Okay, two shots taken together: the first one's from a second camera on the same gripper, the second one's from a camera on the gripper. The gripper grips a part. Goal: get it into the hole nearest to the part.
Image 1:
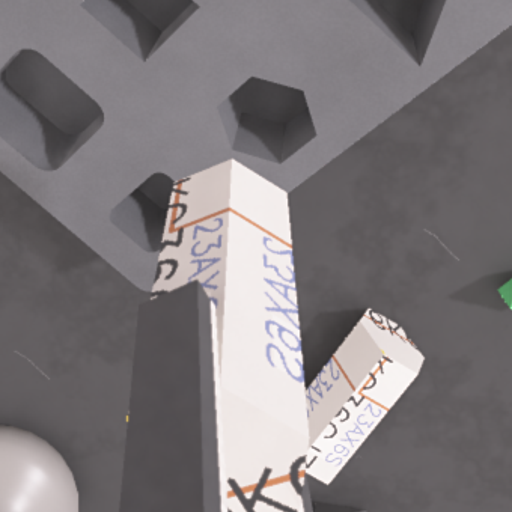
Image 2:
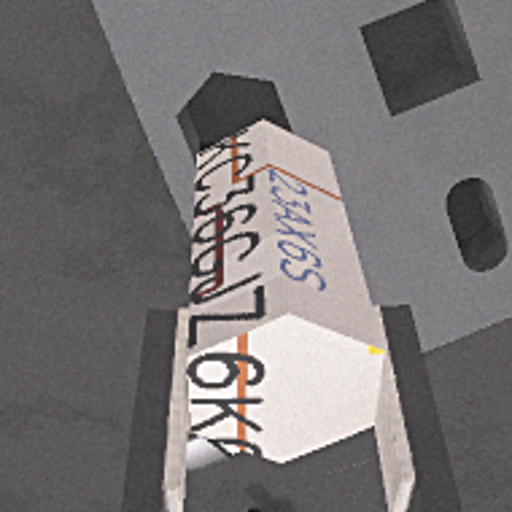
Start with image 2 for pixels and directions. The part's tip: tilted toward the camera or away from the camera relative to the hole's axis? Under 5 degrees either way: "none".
Toward

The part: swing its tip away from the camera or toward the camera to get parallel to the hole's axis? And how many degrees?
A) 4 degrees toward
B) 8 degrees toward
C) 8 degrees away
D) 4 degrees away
C

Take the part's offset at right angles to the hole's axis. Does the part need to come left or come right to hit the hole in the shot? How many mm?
Left, 5.0 mm

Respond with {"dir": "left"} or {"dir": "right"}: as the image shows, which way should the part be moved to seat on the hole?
{"dir": "left"}

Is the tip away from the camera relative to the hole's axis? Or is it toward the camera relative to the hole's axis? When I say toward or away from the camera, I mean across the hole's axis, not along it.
Toward

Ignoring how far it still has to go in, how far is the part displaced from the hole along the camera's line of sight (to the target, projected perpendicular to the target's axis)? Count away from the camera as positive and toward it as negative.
-1.8 mm

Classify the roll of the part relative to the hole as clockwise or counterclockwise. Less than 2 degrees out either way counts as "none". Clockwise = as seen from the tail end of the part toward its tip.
Clockwise

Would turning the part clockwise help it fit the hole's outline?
No.
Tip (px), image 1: (227, 215)
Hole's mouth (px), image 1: (266, 121)
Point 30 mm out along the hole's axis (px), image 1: (254, 185)
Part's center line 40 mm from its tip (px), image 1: (219, 365)
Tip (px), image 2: (262, 186)
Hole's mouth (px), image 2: (234, 125)
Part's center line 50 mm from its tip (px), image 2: (281, 361)
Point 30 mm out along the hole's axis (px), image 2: (235, 167)
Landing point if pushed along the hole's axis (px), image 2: (254, 117)
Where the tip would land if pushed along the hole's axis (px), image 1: (252, 109)
